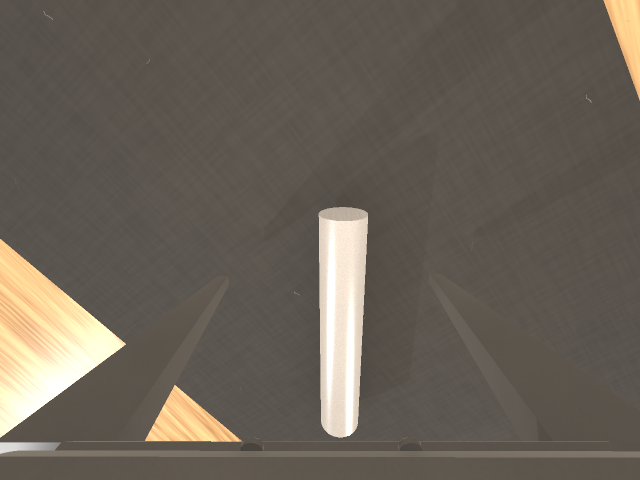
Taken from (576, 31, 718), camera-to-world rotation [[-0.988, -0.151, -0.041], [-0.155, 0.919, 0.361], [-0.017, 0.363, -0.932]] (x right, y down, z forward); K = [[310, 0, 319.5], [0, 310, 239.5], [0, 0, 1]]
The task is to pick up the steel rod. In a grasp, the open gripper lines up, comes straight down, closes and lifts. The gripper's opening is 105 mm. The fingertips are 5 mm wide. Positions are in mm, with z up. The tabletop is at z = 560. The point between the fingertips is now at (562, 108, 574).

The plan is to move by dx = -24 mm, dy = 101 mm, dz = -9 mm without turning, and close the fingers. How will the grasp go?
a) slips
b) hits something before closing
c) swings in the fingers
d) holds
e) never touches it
c

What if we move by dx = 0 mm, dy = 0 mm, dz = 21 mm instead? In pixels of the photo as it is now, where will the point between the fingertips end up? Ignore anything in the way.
(328, 300)

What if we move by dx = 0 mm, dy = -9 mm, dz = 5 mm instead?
(331, 268)
